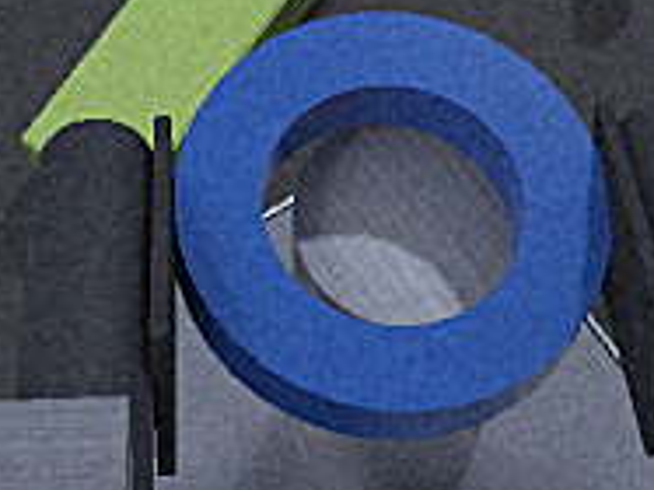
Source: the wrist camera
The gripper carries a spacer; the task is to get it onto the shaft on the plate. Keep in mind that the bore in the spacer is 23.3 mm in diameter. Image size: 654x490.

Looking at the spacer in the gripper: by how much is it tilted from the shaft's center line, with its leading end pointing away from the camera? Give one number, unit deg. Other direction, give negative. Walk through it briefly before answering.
If it were straight, the spacer would be seen about 23° from end-on
It's seen about 26° from end-on
Its tail end leans 26 - 23 = 3° further from the camera, so its leading end points nearer to the camera
So: -3
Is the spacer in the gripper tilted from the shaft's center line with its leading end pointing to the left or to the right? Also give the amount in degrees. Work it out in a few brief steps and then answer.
Leading end at [384, 237]
10 mm back along its center line: [398, 189]
If it were straight, that would be at [389, 193]
The difference has a component of 7.7 px to the right
At about 11.59 px/mm, that's 7.7 / 11.59 = 0.7 mm
Its tail end leans asin(0.7 / 10) = 4° that way, so its leading end points to the left
So: left, 4 degrees
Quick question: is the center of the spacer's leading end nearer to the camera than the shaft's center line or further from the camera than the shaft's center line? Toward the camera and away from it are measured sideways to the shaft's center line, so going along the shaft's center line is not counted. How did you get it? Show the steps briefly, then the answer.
Leading end at [384, 237], shaft at [413, 215]
Gap along the axis ≈ 2.8 mm
Pushed straight on, it lands at [383, 249]
Its miss has a component of 38.0 px nearer to the camera
Scale that way ≈ 10.09 px/mm
Offset = 38.0 / 10.09 = 3.8 mm
So: nearer
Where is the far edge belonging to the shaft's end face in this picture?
[427, 107]
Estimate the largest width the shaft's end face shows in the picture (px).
242 px
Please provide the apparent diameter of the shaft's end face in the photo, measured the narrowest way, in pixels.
221 px
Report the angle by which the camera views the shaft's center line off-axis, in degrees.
23 degrees
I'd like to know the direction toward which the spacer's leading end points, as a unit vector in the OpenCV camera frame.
[-0.09, 0.50, 0.86]
